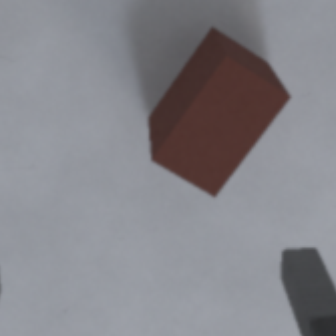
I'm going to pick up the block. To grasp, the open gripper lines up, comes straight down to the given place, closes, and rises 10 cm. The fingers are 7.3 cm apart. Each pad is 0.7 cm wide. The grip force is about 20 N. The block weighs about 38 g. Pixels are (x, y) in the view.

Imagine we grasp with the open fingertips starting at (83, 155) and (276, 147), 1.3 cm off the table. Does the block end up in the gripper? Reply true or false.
false
